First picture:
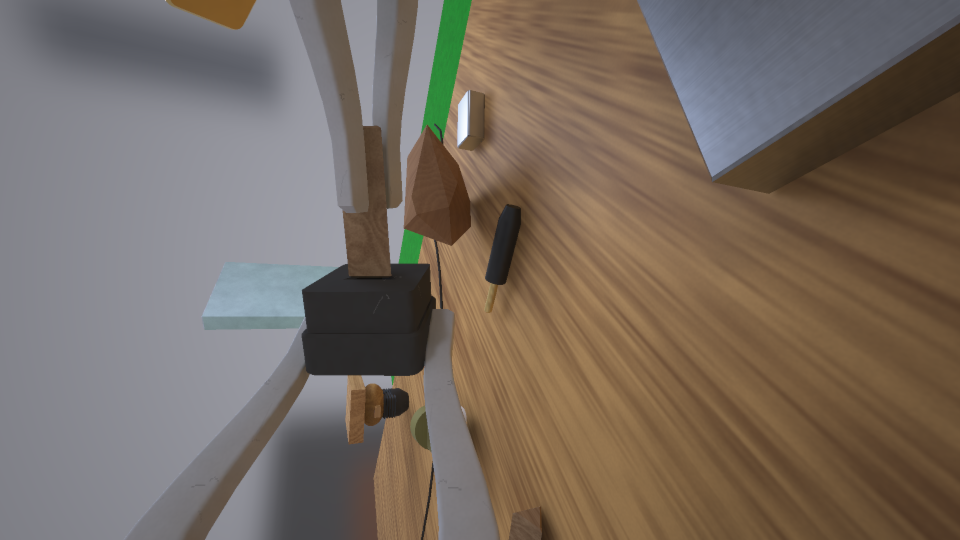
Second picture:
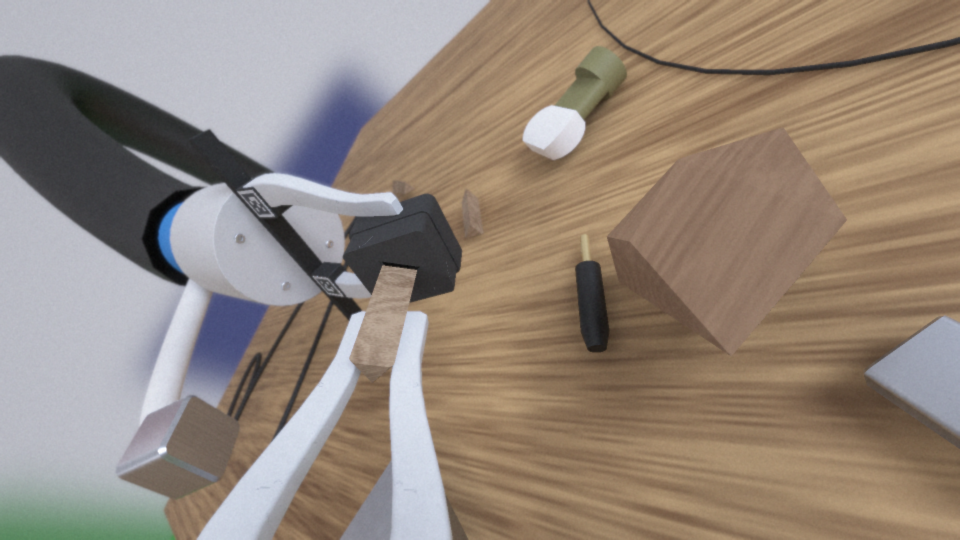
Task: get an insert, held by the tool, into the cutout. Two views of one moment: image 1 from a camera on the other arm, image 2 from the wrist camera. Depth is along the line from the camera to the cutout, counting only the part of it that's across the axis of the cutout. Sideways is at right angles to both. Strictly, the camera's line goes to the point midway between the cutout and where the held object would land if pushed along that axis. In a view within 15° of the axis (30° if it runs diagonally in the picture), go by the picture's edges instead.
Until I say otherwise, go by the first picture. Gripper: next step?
It's lined up and straight, so guide it straight in.
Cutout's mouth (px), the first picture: (373, 275)
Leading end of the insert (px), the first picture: (374, 275)
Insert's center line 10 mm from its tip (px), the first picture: (371, 242)
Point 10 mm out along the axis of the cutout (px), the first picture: (371, 243)
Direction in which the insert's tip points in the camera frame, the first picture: [0.01, 0.97, 0.24]
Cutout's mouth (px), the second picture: (400, 273)
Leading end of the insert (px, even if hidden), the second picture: (400, 274)
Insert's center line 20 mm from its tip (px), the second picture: (388, 313)
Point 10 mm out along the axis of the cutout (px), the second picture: (394, 292)
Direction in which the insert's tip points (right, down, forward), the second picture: [0.02, -0.64, 0.77]
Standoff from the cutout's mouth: 0.2 mm
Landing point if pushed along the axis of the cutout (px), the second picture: (400, 273)
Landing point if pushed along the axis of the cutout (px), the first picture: (374, 275)
